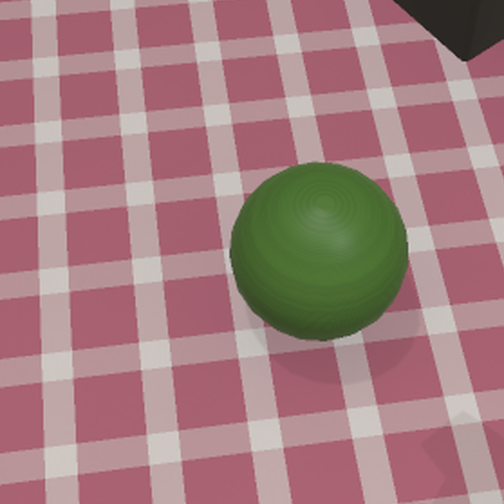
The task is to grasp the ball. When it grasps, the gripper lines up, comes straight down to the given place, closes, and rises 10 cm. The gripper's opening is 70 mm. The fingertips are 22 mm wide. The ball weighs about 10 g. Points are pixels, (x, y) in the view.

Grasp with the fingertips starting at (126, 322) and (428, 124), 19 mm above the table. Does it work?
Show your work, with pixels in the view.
Way in: clear.
The fingers overlap it by 14 mm from their tips.
Width at the pads: 30 mm
Once gripped, the pads press on it about 10° from head-on.
Weight: about 10 g
Center of mass: (318, 251), 6 mm horizontally from the middle of where it's gripped
The pads can hold that.
Answer: Yes
